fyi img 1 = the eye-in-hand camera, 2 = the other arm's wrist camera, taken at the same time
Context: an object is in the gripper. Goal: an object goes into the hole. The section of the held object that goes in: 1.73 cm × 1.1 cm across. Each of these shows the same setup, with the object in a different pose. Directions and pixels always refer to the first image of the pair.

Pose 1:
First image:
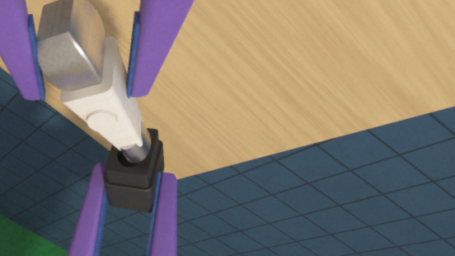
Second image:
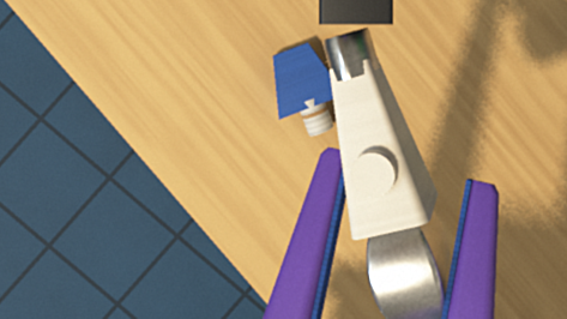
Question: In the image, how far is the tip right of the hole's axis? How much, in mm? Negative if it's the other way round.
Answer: 2.3

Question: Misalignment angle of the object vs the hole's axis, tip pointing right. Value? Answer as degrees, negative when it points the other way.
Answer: 16.8

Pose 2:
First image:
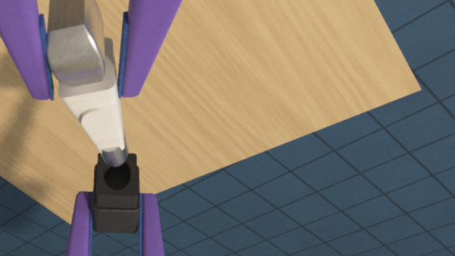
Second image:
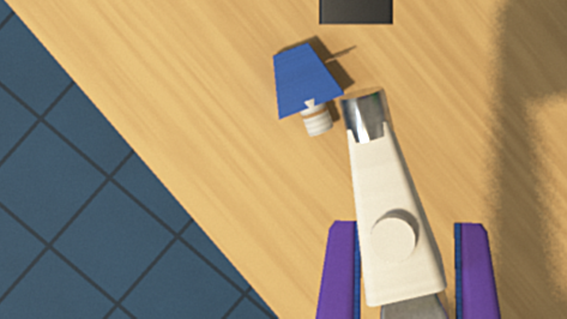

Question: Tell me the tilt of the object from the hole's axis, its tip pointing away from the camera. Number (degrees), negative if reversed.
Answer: 5.4

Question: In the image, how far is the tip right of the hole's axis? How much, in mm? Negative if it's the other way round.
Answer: -1.1

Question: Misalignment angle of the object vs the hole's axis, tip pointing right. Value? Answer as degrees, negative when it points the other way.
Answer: 13.6
